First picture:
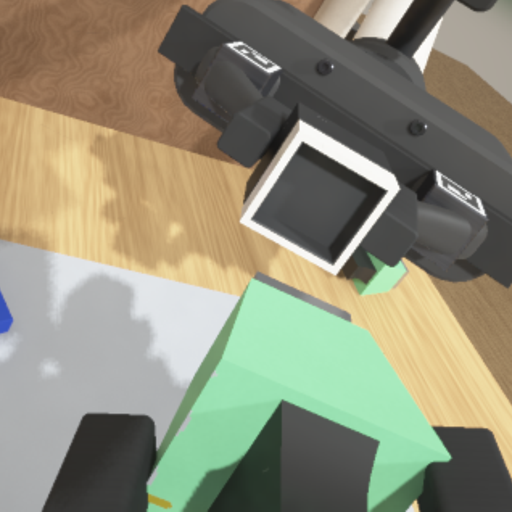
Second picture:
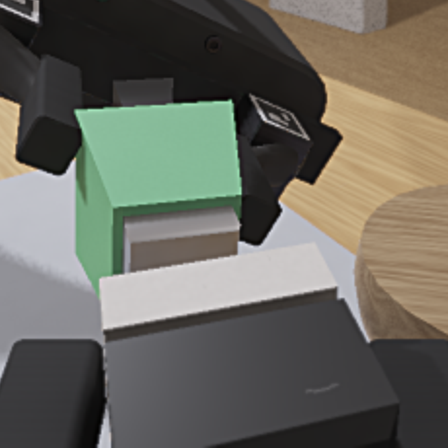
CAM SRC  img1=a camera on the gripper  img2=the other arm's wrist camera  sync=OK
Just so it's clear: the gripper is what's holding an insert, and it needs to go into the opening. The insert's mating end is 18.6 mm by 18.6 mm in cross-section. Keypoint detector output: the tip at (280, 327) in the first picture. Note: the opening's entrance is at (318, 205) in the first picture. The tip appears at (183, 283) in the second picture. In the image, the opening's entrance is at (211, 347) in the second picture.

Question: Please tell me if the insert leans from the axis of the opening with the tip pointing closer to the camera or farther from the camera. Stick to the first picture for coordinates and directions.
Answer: Closer
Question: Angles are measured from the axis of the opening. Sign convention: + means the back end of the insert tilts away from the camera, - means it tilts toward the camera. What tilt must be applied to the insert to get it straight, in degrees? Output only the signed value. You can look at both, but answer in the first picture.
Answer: -2
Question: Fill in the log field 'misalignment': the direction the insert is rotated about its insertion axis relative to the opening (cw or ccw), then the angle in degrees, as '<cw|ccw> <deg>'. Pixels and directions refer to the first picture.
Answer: ccw 4
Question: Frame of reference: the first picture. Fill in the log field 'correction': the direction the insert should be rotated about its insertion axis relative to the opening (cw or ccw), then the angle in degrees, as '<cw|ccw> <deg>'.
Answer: cw 4
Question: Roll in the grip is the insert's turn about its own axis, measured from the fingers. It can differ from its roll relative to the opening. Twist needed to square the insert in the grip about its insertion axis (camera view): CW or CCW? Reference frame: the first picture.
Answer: CCW
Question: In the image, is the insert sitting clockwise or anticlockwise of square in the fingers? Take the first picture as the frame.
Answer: clockwise
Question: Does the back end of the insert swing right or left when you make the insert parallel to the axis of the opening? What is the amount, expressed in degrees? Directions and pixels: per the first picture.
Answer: Left, 1 deg
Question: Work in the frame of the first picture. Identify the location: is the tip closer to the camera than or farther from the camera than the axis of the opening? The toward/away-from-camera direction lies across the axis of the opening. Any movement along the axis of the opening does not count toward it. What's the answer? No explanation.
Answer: Farther
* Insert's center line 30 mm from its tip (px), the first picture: (278, 478)
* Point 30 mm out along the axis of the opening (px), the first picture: (326, 283)
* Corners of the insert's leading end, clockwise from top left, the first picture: (258, 271), (346, 311), (300, 380), (215, 343)
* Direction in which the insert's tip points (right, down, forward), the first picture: [0.04, -0.33, 0.94]
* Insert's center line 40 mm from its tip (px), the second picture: (147, 157)
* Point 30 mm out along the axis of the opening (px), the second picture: (173, 200)
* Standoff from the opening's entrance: 27.0 mm
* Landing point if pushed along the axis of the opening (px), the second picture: (219, 432)
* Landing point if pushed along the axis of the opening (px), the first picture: (282, 250)
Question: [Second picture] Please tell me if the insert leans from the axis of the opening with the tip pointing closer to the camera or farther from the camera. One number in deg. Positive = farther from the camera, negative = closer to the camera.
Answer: -1
